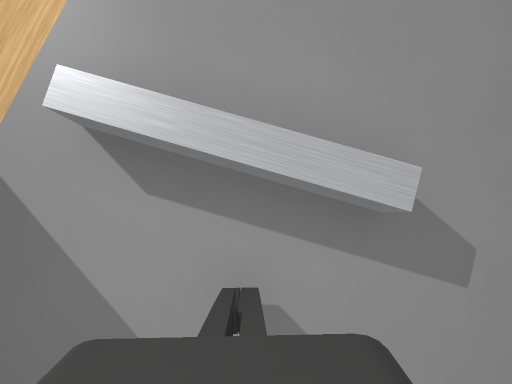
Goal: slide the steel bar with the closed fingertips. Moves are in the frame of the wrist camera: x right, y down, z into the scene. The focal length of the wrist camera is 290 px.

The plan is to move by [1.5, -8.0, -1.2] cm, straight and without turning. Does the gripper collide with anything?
Yes.

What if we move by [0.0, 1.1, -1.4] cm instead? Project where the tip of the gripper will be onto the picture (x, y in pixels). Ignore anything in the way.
[239, 331]

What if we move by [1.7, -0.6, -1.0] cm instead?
[275, 292]

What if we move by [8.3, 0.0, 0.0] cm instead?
[397, 297]
